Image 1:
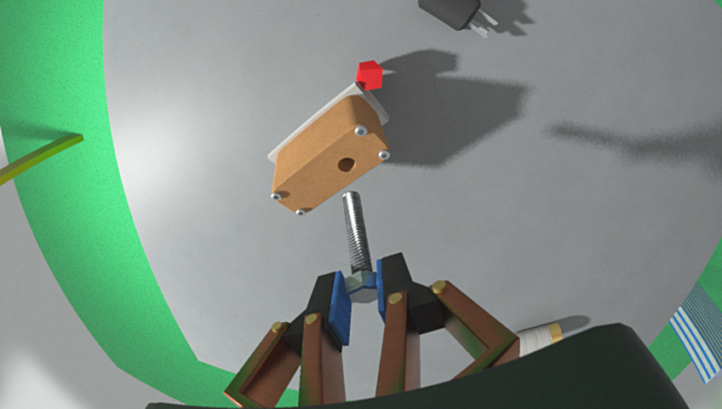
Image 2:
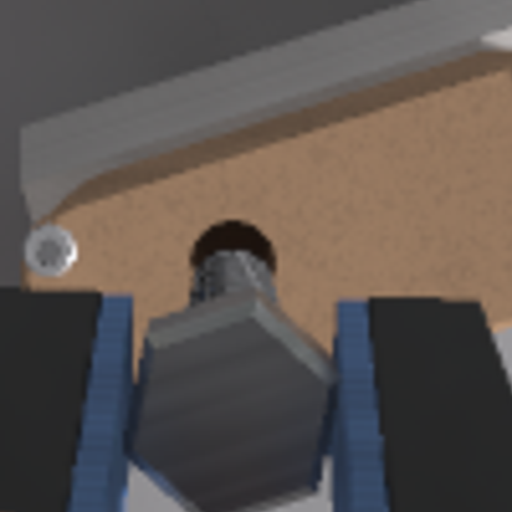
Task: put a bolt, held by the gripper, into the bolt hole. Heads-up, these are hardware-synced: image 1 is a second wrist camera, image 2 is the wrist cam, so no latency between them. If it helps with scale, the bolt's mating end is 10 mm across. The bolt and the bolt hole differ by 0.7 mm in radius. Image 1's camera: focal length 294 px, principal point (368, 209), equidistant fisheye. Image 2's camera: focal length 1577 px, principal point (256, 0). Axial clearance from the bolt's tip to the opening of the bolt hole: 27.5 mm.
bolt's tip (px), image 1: (351, 196)
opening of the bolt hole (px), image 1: (346, 164)
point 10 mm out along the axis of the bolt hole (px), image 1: (348, 175)
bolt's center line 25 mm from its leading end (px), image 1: (356, 232)
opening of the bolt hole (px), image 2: (232, 264)
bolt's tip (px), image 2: (233, 292)
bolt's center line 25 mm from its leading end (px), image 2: (232, 332)
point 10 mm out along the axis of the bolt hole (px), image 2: (232, 275)
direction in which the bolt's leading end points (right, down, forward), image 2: [-0.01, 0.03, 1.00]
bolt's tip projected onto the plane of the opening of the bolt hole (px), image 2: (234, 259)
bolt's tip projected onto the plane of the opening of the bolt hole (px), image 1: (346, 165)
